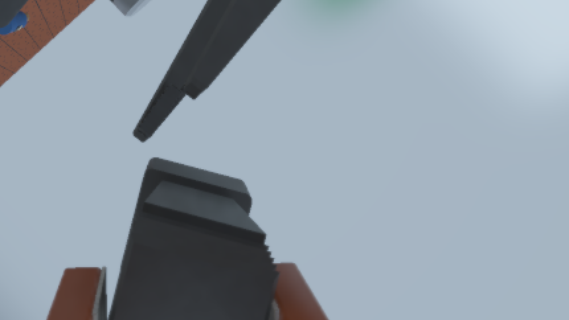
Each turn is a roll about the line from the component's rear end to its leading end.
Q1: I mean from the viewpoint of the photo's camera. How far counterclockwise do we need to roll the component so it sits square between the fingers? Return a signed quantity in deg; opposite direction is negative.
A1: 16
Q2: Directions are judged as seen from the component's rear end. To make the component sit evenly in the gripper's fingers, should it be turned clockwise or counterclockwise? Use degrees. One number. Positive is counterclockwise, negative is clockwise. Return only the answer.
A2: 16
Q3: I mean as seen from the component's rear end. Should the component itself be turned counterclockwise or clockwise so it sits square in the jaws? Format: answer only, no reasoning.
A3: counterclockwise
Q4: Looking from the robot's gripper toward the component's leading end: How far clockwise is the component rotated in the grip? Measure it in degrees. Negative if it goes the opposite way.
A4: 16
